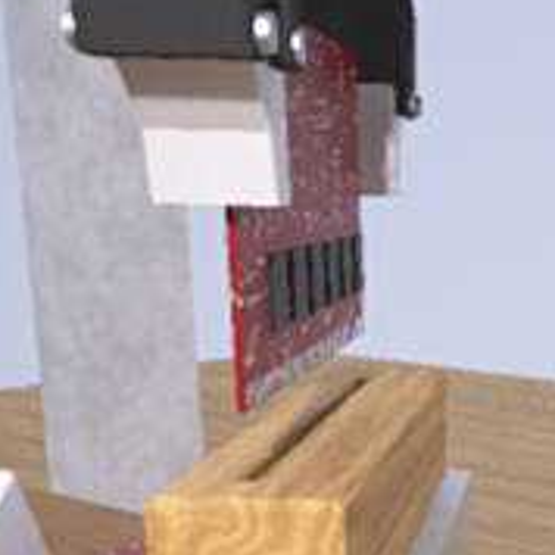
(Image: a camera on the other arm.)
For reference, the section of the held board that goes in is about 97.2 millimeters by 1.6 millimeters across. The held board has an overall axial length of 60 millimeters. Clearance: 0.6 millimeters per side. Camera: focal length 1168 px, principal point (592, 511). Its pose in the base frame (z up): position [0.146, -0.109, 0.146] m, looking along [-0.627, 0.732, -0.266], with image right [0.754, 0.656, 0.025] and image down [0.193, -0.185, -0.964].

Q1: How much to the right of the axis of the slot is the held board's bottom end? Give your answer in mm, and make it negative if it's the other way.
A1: 0
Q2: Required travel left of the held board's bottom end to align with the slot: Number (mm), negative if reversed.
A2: 0
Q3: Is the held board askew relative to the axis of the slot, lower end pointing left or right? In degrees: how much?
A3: 0.2° right
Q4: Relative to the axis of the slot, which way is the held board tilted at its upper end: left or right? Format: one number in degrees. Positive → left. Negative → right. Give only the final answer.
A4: 0.2
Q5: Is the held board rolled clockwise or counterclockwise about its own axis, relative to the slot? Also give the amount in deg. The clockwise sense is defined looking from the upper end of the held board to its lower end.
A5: 0.0°
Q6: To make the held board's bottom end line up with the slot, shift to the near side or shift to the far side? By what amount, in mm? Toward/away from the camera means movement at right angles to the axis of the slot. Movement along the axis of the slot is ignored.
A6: Hard to tell from this view: probably between 3 mm to the near side and 10 mm to the far side. I'd look again from closer, or from another side.
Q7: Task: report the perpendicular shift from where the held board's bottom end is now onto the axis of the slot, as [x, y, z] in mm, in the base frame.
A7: [0.1, 0.0, 0.0]
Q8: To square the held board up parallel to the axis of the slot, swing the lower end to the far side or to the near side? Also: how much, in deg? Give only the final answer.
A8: 0.2° to the near side
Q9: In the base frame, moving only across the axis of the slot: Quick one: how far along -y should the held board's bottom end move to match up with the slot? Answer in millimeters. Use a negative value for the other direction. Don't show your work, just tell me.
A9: 0
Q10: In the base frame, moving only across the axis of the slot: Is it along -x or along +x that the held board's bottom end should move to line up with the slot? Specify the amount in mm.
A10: 0 mm
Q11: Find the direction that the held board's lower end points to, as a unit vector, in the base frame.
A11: [0.00, 0.00, -1.00]
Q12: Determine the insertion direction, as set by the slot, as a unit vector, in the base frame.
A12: [0.00, 0.00, -1.00]
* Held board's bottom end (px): (314, 364)
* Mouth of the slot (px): (316, 418)
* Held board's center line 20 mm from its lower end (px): (309, 255)
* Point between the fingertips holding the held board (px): (307, 198)
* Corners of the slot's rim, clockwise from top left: (238, 478), (355, 378), (367, 378), (257, 478)
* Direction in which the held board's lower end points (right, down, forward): [-0.02, 0.96, 0.27]
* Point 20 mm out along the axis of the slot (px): (312, 311)
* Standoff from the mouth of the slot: 10 mm
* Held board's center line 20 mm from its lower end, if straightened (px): (309, 255)
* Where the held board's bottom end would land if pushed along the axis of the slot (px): (316, 418)
